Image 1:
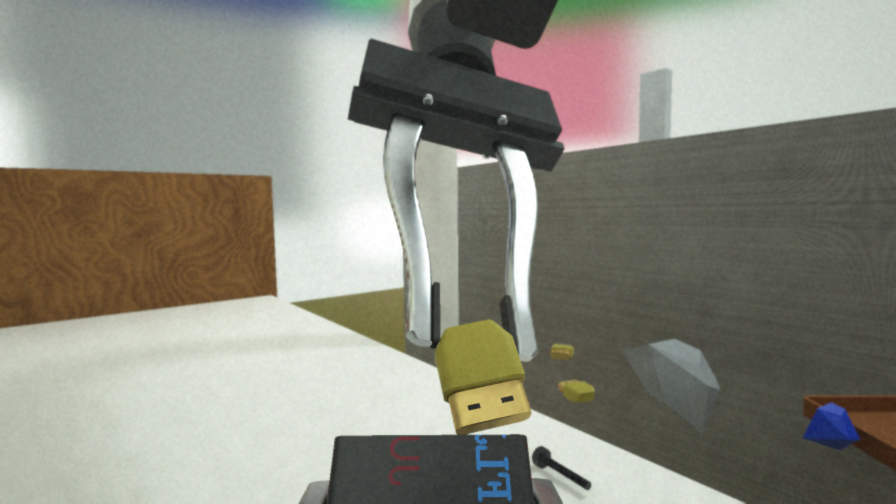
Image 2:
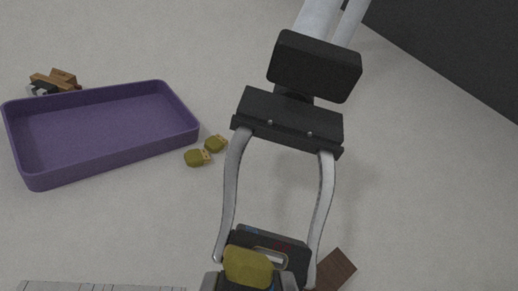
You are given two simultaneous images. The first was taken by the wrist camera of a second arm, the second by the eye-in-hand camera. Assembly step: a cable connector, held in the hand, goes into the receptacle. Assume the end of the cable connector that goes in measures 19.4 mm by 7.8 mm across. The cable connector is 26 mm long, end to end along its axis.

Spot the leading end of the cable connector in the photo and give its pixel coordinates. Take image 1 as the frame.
x=494, y=424
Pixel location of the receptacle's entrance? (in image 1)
x=433, y=446
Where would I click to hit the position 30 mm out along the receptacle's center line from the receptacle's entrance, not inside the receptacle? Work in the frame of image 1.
x=433, y=332
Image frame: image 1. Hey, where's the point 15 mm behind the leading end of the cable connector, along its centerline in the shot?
x=478, y=367
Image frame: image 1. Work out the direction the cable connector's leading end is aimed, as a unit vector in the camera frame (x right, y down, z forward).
[0.21, 0.79, -0.57]
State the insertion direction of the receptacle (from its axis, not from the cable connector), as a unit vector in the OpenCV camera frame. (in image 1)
[0.01, 0.81, -0.59]
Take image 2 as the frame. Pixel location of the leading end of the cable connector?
x=241, y=255
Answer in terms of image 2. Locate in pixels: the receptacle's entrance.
x=269, y=258
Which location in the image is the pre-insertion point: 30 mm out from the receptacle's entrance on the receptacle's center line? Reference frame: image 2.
x=276, y=280
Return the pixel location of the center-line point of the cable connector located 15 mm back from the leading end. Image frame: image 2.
x=248, y=266
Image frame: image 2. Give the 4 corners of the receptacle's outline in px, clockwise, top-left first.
x=253, y=245, x=288, y=255, x=284, y=271, x=249, y=260
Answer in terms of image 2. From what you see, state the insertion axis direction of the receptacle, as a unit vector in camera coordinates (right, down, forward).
[-0.06, 0.10, 0.99]
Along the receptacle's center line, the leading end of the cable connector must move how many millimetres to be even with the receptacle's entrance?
5.3 mm
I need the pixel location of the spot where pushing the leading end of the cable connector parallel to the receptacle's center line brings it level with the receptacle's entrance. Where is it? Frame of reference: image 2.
x=241, y=251
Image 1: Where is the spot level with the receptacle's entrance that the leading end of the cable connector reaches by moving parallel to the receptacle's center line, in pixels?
x=495, y=447
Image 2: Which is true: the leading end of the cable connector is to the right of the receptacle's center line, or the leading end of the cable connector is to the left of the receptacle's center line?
left
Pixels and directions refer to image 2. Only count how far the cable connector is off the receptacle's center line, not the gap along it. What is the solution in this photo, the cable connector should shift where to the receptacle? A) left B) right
B
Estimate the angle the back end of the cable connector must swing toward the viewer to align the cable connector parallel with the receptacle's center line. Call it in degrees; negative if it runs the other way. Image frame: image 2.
5.1
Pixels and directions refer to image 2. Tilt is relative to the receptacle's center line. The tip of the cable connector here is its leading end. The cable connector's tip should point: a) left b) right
b
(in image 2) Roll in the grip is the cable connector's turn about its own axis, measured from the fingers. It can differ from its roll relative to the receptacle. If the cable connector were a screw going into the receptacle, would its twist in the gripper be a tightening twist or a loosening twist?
It would be a tightening twist of 18.1 degrees.
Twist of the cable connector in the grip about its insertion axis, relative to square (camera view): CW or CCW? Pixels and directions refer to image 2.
CW
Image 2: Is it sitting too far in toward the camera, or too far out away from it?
Too far in toward the camera
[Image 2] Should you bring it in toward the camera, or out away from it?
Out away from it
